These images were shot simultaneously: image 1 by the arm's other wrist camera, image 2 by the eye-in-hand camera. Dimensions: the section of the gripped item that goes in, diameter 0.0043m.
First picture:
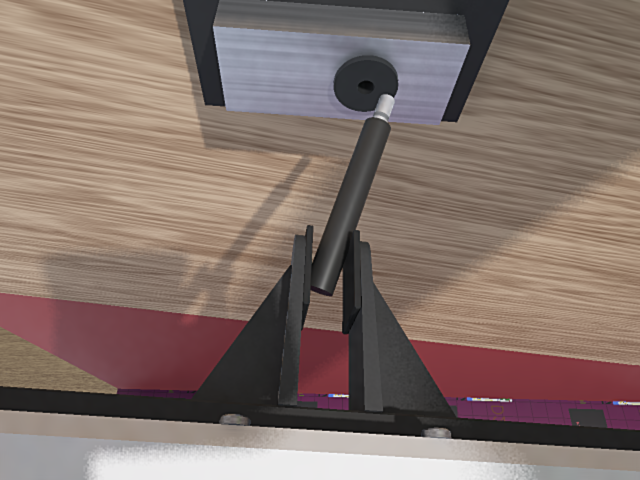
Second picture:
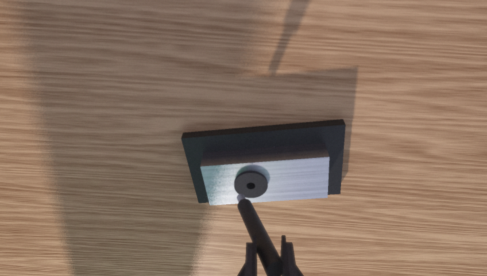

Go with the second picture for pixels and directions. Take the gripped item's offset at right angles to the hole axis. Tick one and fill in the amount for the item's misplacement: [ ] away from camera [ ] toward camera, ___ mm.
Away from camera, 2.5 mm
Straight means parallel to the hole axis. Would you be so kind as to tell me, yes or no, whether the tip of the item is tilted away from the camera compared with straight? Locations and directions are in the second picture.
Yes
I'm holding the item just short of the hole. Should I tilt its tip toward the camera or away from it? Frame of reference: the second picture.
Toward the camera.
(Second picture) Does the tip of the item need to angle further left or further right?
Further right
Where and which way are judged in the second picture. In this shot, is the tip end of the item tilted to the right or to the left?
It's tilted to the left.
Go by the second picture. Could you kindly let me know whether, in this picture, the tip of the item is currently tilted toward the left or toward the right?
The tip is tilted toward the left.
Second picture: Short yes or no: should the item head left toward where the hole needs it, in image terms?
No
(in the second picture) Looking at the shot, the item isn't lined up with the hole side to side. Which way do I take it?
Right
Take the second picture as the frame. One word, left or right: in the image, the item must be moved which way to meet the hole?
right
